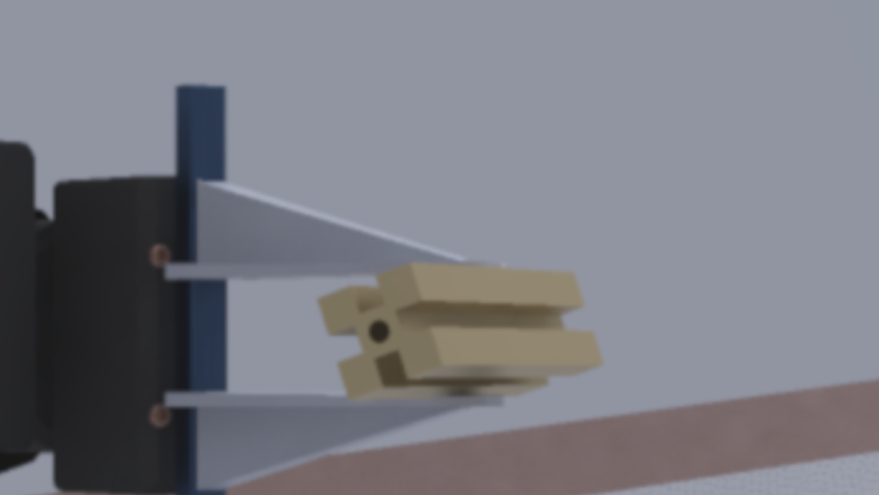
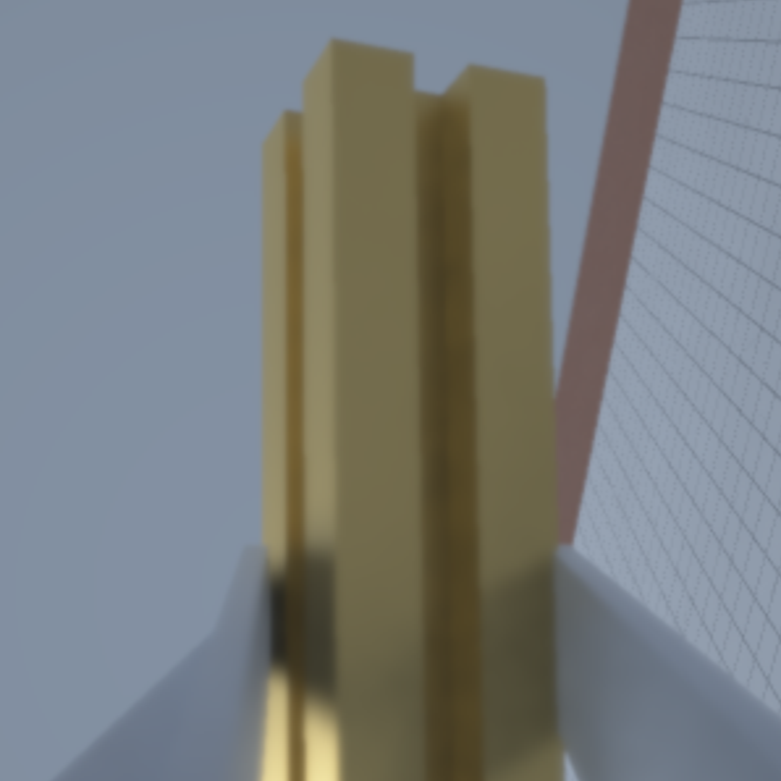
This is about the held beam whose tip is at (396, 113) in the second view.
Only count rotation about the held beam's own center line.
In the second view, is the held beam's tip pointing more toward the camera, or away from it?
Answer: away
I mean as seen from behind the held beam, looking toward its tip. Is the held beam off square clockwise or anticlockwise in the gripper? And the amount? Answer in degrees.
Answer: clockwise, 19°
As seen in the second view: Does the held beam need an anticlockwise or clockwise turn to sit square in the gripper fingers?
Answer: anticlockwise
